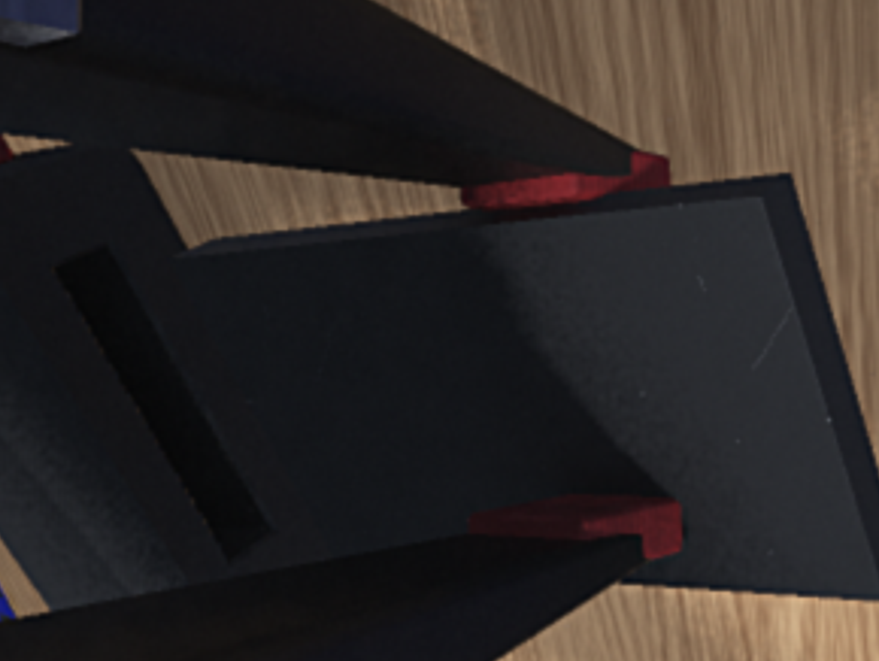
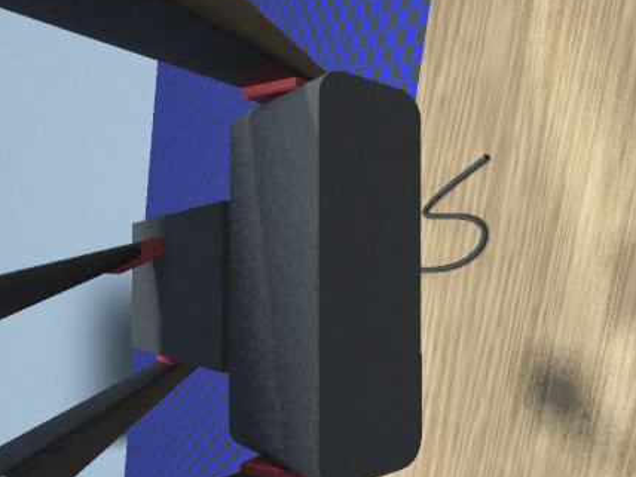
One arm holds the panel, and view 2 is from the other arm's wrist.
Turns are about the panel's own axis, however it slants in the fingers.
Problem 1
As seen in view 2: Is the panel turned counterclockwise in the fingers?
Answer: no
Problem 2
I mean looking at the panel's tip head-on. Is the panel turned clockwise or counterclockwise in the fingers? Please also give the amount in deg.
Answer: clockwise, 27.4°
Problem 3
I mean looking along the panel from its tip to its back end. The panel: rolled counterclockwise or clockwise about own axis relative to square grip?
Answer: clockwise
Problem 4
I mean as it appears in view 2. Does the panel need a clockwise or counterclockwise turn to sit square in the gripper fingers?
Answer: counterclockwise
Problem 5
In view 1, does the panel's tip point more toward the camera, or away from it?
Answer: away
